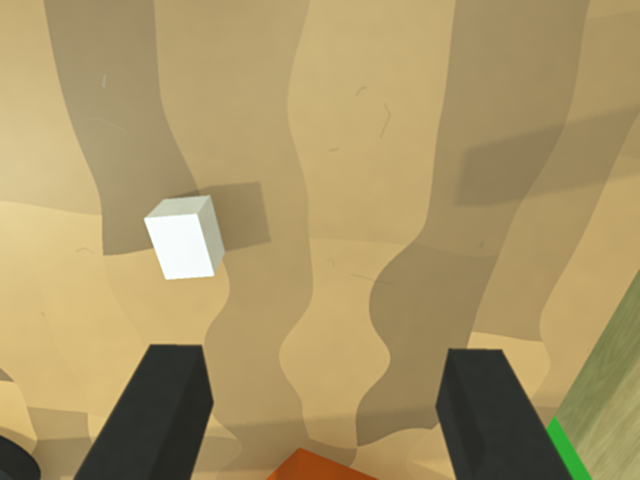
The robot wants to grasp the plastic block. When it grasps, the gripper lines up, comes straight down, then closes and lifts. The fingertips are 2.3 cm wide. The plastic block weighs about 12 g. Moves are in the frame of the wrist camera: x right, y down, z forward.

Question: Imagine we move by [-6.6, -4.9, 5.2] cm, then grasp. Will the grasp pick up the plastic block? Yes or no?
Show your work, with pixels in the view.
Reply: Open fingertips: [90, 212] and [243, 214]
Their height above the table: 1.5 cm
Way in: clear.
The fingers overlap it by 0.5 cm from their tips.
Width at the pads: 2.2 cm
Once gripped, the pads press on it head-on.
Weight: about 12 g
Center of mass: [188, 236], 1.0 cm horizontally from the middle of where it's gripped
The pads can hold that.
Answer: Yes
